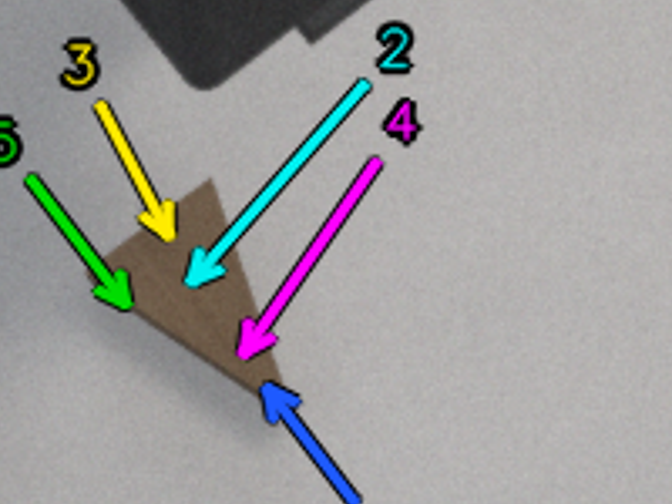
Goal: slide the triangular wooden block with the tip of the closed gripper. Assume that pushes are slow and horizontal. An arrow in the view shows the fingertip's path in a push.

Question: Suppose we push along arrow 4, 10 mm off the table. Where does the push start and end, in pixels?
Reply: From [376, 162] to [244, 352]

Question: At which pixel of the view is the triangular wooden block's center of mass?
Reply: [198, 293]

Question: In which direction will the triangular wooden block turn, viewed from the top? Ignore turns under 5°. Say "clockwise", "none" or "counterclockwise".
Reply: clockwise
